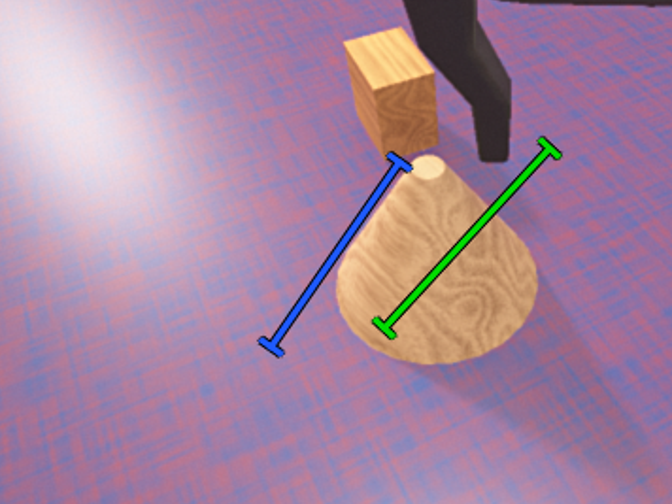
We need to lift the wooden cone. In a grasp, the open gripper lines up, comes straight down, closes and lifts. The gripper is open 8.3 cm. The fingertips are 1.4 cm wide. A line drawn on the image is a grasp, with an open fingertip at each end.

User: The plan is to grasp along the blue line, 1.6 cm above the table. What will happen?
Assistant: A finger catches its edge, and pushes it aside.
